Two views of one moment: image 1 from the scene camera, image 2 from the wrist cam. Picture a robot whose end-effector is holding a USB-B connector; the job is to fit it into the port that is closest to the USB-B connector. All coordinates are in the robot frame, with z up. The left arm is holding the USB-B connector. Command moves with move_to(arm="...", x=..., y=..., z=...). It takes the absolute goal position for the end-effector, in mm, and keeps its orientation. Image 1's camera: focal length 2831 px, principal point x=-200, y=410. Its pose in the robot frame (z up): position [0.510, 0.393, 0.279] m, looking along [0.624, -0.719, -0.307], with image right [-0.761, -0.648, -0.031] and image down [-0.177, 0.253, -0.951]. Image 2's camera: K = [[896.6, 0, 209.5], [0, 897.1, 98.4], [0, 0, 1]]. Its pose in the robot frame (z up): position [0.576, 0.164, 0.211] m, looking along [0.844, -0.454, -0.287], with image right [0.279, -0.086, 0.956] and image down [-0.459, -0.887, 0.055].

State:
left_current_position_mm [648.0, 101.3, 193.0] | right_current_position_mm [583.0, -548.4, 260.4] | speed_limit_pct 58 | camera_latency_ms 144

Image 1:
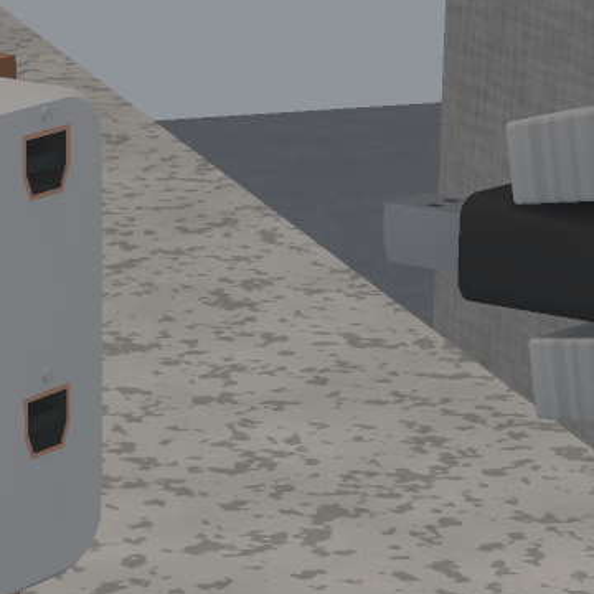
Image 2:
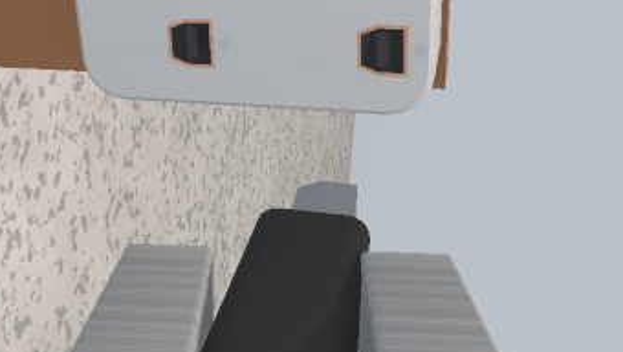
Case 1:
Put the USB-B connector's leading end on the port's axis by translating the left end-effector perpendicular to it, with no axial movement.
move_to(arm="left", x=648.1, y=102.4, z=193.7)
